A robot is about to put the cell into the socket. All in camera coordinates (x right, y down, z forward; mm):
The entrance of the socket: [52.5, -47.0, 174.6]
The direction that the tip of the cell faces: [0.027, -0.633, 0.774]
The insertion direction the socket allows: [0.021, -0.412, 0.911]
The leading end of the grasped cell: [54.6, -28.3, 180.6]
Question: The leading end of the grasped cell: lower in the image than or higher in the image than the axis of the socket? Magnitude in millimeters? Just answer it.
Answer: Lower, 20 mm
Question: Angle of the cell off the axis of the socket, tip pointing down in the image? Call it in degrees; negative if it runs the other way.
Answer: -14.9
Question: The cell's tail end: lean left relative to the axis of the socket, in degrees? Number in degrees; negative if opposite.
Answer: 0.3
